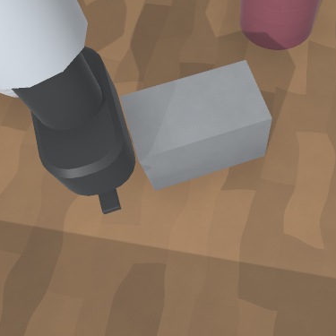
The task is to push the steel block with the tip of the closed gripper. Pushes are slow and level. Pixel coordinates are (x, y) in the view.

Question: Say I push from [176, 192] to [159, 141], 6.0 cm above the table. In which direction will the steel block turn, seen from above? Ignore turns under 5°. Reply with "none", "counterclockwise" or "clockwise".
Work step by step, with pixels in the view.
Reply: In the view, it goes mostly up.
The center of mass is at [198, 128]. Projected to the push's height, it's at [195, 113].
The push's line passes left of the center of mass.
Pushing up, left of the center of mass, turns it clockwise.
Answer: clockwise
